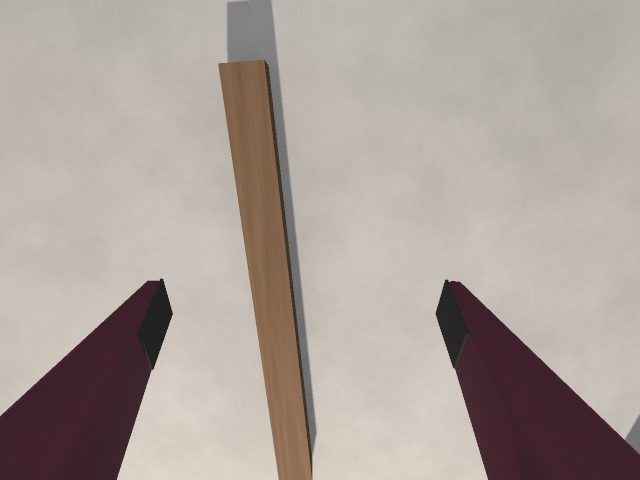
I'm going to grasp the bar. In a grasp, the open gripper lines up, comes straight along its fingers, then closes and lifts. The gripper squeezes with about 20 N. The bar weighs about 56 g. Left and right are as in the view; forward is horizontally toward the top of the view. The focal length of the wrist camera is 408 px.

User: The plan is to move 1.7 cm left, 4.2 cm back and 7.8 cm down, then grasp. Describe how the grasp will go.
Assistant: It's held firmly, and lifts cleanly.

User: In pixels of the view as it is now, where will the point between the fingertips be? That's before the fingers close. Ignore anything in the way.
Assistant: (275, 306)

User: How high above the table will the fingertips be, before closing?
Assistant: 1.3 cm

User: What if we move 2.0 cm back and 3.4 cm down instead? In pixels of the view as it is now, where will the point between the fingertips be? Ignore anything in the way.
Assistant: (306, 304)

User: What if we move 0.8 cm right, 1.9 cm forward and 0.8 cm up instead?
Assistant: (332, 245)

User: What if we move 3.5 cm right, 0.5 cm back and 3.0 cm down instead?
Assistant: (396, 274)

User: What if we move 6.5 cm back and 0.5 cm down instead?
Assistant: (307, 451)

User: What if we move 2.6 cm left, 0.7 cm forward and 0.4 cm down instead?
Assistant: (223, 271)

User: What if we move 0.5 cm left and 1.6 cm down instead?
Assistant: (291, 276)

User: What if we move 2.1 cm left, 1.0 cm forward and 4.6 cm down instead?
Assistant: (253, 226)
